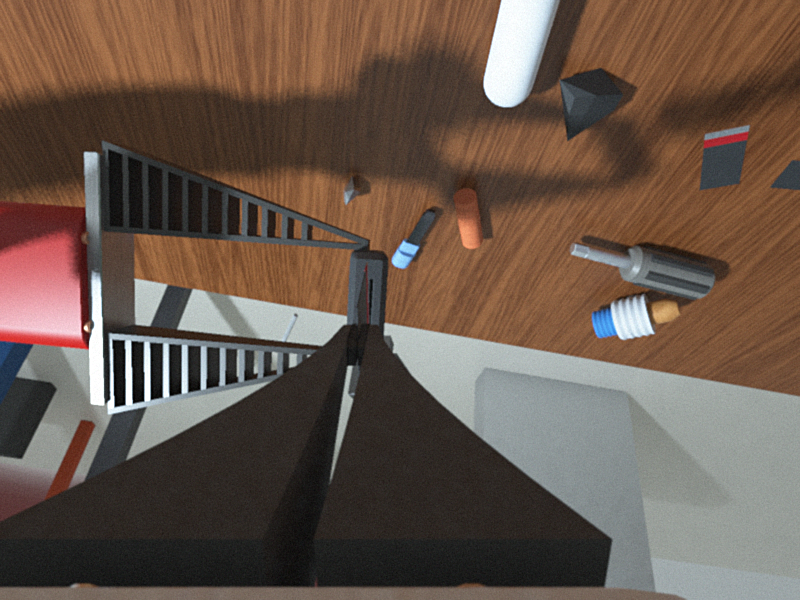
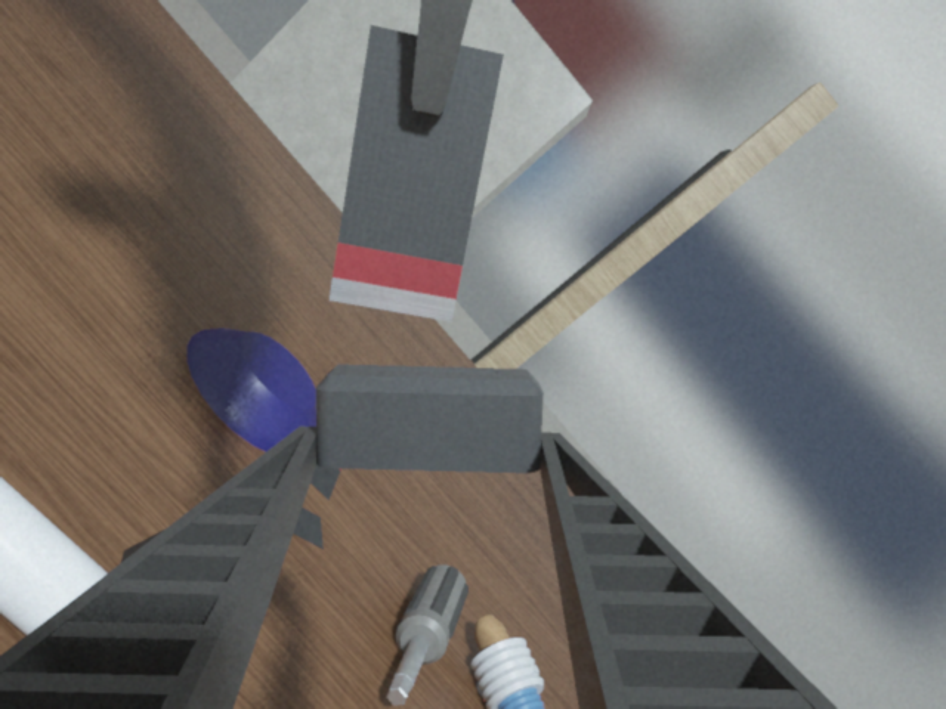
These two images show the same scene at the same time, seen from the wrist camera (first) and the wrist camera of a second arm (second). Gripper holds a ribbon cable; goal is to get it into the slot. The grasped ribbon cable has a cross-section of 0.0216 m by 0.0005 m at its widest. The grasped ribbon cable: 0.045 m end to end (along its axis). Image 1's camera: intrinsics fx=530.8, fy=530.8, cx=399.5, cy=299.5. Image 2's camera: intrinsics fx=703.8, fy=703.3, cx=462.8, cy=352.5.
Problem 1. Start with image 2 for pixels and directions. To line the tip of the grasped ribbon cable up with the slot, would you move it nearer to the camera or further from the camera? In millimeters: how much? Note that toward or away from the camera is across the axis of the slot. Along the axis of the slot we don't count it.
0.9 mm further
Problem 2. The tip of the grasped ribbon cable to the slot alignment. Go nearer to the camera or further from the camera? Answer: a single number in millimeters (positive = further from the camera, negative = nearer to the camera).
0.9
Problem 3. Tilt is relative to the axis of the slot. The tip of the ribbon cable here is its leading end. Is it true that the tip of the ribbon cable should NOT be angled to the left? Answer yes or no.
yes
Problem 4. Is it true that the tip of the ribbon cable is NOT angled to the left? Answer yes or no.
no
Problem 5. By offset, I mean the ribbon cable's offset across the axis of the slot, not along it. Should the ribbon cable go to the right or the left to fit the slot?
It should go to the right.
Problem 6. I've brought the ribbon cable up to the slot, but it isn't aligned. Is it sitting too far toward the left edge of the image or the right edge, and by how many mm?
The left edge, 7.8 mm
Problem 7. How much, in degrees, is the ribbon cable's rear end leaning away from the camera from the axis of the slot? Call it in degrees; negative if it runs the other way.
-4
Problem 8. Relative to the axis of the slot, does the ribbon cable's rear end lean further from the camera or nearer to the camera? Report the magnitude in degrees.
4° nearer
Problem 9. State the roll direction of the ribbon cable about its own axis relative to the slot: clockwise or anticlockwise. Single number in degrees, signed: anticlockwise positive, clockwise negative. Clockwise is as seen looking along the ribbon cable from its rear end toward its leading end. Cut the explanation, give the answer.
4
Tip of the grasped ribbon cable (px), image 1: (368, 293)
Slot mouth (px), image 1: (370, 309)
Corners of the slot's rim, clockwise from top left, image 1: (370, 279), (373, 279), (369, 340), (367, 339)
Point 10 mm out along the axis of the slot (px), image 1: (370, 315)
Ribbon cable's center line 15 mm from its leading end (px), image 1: (365, 308)
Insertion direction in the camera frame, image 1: [-0.07, -0.17, 0.98]
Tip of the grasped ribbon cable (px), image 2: (391, 310)
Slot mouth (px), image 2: (434, 370)
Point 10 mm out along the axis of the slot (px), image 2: (435, 315)
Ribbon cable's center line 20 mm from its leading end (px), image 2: (411, 195)
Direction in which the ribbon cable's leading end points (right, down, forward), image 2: [-0.19, 0.95, 0.24]
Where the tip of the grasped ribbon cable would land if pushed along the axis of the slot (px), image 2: (390, 371)
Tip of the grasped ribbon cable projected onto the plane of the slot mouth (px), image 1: (367, 288)
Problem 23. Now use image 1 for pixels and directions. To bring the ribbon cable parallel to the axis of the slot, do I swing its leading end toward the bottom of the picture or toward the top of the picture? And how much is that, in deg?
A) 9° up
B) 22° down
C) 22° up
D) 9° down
D
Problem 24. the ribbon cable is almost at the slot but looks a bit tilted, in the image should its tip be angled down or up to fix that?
its tip should be angled down.
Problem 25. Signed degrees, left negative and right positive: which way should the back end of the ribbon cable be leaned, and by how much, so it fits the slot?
+4°
